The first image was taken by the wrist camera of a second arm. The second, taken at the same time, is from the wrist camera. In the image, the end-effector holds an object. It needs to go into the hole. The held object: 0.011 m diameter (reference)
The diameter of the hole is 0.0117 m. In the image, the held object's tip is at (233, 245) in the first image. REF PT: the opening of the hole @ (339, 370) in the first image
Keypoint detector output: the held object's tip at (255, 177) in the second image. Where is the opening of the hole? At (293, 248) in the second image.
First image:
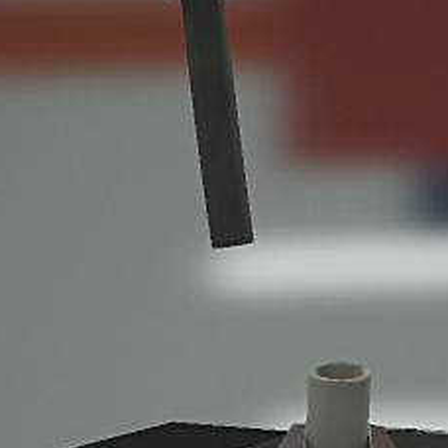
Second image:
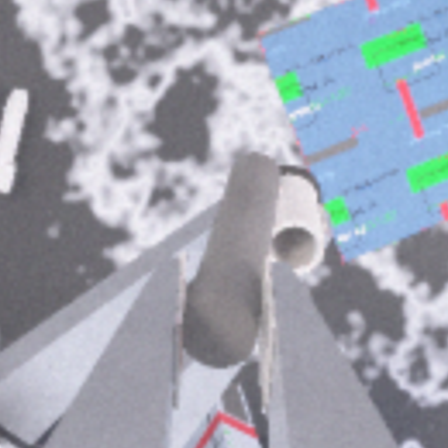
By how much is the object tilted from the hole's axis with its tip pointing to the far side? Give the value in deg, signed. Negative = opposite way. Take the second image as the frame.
8
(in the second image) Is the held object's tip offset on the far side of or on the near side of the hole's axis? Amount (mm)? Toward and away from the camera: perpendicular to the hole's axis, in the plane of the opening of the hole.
31 mm to the near side
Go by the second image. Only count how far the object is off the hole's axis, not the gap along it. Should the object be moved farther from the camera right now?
Yes
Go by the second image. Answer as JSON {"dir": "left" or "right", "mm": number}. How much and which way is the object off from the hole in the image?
{"dir": "left", "mm": 8}
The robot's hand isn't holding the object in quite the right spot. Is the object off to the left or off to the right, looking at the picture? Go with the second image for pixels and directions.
It's off to the left.
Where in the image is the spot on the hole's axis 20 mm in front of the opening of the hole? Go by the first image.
(342, 289)
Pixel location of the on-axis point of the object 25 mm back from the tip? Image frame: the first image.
(220, 149)
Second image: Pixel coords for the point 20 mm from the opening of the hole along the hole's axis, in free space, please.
(297, 287)
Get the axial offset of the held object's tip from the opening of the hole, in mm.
28
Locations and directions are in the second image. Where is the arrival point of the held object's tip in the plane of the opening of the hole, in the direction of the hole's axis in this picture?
(254, 131)
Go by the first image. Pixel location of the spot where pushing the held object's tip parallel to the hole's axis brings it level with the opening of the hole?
(235, 348)
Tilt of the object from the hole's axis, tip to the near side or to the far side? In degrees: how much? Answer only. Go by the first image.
3° to the near side
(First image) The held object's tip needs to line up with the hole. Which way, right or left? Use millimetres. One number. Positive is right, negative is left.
27
